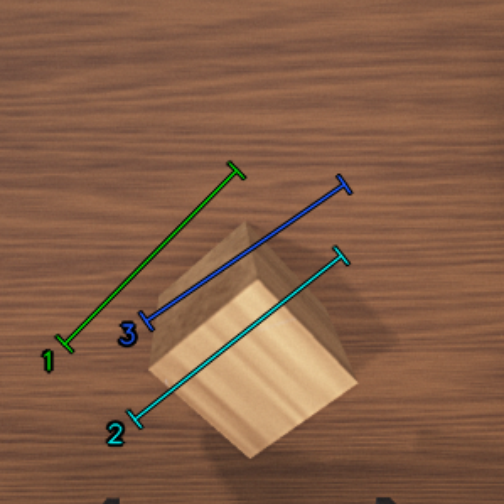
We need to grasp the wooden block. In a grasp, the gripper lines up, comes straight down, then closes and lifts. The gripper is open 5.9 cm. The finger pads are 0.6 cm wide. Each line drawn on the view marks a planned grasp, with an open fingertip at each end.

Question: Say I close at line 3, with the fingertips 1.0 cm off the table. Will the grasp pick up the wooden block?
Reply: Yes
